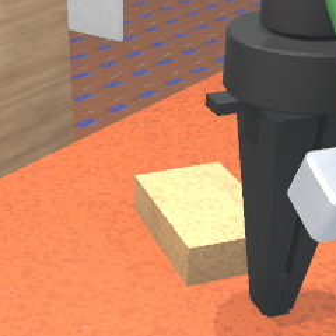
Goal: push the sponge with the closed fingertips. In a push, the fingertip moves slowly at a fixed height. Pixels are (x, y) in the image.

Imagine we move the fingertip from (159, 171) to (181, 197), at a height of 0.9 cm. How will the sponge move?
It slides along with almost no turn.
